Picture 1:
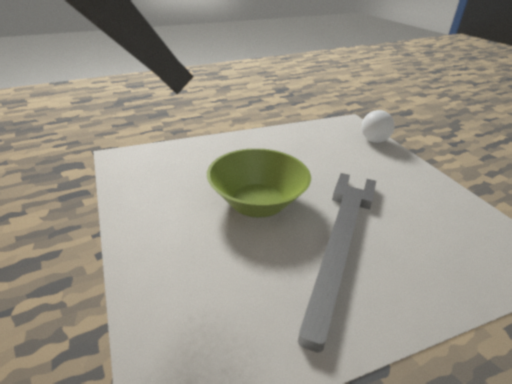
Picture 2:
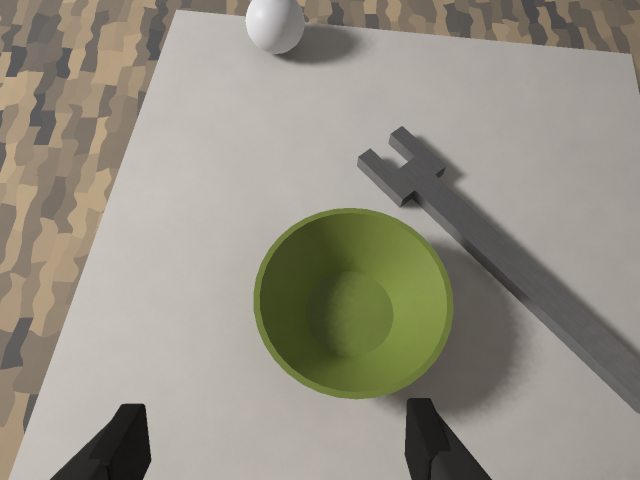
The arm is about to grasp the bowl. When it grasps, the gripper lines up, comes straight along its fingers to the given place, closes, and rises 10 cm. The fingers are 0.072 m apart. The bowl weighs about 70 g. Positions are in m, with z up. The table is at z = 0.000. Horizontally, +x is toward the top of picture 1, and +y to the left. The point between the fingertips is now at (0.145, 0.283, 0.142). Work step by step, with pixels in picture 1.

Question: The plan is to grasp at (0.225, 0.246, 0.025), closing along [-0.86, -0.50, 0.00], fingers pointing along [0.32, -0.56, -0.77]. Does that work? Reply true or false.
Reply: Open fingertips: (208, 136) and (234, 161)
Their height above the table: 0.025 m
Way in: a finger hits the bowl at (219, 159).
Answer: false
